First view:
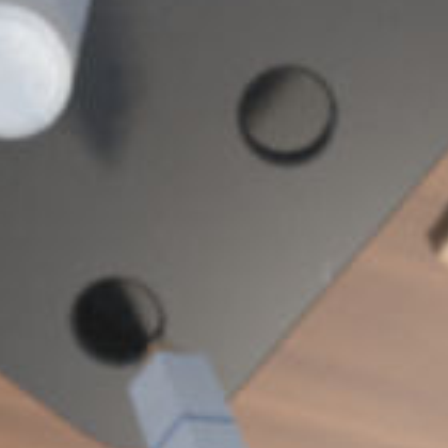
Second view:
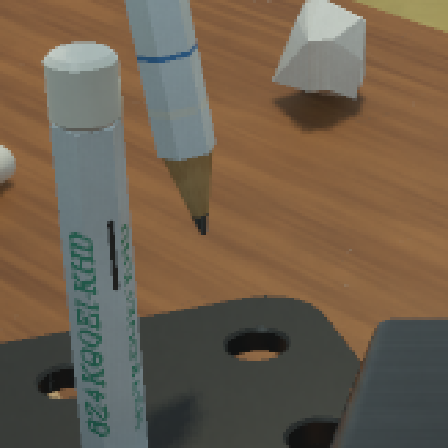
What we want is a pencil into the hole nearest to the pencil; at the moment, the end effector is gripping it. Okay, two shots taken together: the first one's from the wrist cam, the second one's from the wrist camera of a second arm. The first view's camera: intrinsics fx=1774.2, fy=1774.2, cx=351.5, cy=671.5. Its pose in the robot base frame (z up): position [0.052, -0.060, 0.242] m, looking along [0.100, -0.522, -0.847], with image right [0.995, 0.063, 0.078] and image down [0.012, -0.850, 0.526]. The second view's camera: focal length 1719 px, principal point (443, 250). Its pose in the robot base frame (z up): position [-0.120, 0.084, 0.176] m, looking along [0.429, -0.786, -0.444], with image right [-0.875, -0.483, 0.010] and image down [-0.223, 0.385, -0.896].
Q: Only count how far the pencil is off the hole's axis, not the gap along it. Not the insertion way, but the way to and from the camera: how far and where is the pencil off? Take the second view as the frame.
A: 2.4 mm too close to the camera
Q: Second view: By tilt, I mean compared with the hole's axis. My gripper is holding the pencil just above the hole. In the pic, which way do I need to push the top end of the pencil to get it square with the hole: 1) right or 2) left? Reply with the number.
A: 1
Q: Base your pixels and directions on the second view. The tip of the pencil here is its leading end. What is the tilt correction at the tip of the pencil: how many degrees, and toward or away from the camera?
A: 5° away from the camera
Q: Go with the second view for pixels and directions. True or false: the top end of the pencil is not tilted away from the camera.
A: False
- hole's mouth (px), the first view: (117, 322)
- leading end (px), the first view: (156, 341)
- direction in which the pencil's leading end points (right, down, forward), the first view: [-0.23, -0.51, 0.83]
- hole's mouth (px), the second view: (256, 343)
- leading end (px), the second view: (203, 234)
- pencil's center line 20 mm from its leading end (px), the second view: (182, 129)
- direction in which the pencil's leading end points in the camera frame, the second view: [0.13, 0.91, 0.38]
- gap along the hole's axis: 24.4 mm
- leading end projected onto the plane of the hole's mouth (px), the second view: (210, 352)
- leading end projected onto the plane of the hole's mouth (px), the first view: (159, 272)
